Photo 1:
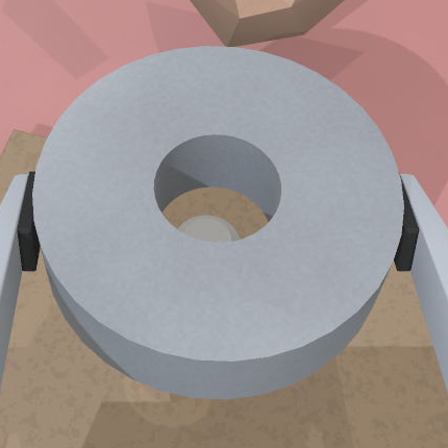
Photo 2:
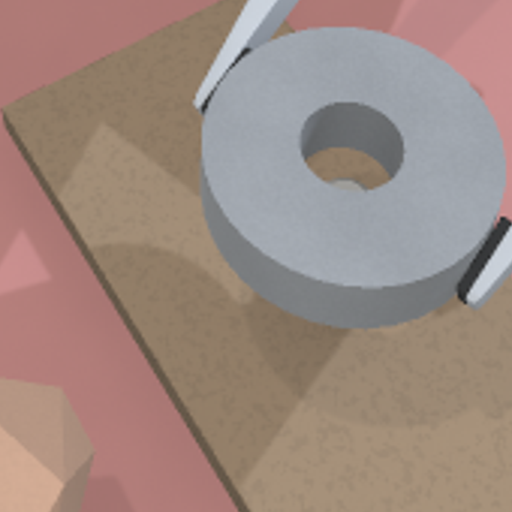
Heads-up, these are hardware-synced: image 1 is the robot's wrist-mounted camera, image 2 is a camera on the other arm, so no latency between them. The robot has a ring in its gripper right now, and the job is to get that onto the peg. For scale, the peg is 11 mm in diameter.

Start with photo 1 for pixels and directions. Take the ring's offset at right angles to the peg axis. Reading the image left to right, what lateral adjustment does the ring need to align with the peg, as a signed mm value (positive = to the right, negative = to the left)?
-1 mm
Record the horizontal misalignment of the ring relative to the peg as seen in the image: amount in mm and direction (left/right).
1 mm right
